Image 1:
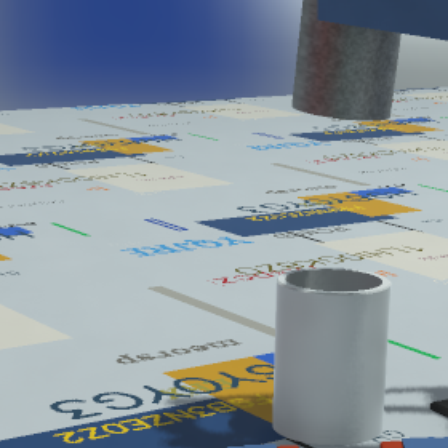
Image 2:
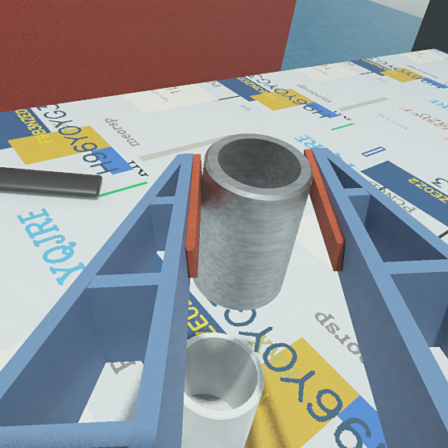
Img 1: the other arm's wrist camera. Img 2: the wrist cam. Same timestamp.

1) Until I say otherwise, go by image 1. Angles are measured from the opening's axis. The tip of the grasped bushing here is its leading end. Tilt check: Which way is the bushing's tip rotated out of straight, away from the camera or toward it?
The tip is rotated 2° away from the camera.
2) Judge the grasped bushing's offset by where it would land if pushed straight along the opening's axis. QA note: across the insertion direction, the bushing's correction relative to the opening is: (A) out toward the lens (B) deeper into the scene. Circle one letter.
B
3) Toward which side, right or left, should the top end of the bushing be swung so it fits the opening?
left
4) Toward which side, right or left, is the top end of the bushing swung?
right
